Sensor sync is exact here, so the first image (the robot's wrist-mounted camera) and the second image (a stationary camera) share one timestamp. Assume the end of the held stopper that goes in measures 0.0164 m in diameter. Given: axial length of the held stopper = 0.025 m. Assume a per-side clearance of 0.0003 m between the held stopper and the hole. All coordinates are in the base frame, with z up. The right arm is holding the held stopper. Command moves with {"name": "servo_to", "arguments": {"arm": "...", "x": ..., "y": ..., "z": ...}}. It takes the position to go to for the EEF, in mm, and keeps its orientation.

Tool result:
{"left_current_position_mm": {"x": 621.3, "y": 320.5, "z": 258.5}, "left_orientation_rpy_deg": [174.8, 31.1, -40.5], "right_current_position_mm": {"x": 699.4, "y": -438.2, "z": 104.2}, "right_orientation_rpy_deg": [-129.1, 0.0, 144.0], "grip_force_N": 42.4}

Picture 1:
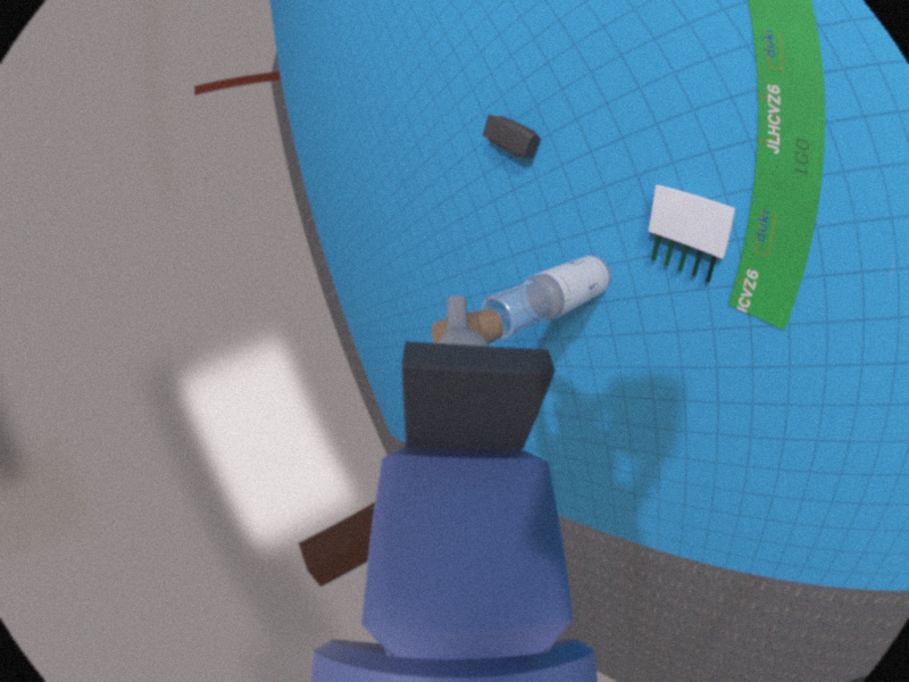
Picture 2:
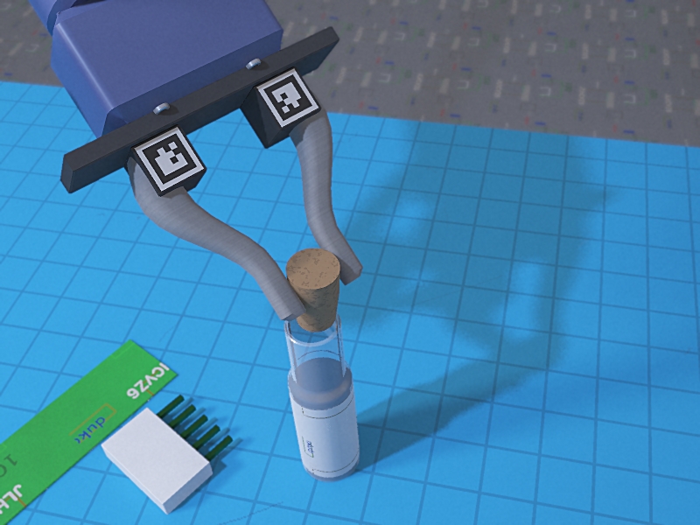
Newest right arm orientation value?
[-129.1, 0.0, 144.0]
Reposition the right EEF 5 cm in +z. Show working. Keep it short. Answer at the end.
Now at {"x": 699.4, "y": -438.2, "z": 104.2}
Move by {"x": 0.0, "y": 0.0, "z": 50.0}
x: 699.4 + 0.0 = 699.4
y: -438.2 + 0.0 = -438.2
z: 104.2 + 50.0 = 154.2
Final answer: {"name": "servo_to", "arguments": {"arm": "right", "x": 699.4, "y": -438.2, "z": 154.2}}
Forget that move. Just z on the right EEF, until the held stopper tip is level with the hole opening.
{"name": "servo_to", "arguments": {"arm": "right", "x": 699.4, "y": -438.2, "z": 102.2}}
